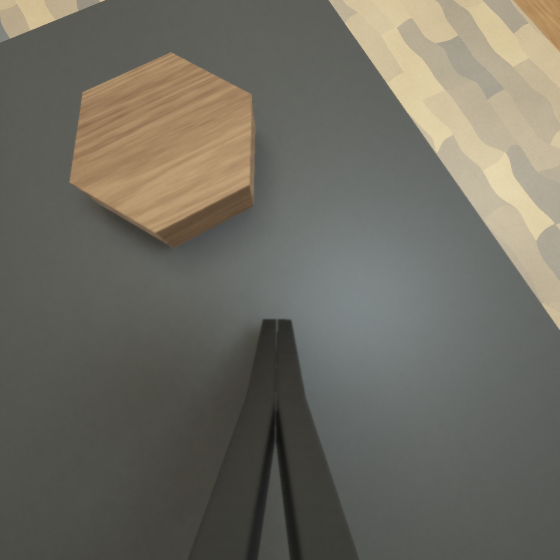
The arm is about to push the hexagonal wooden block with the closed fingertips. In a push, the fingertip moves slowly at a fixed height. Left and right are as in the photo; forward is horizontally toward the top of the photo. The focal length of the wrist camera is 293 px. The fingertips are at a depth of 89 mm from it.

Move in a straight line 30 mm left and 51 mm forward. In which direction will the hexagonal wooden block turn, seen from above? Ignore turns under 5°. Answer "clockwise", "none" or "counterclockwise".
none

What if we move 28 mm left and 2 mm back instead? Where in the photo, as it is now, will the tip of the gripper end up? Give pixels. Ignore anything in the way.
(183, 348)

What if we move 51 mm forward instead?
(277, 185)
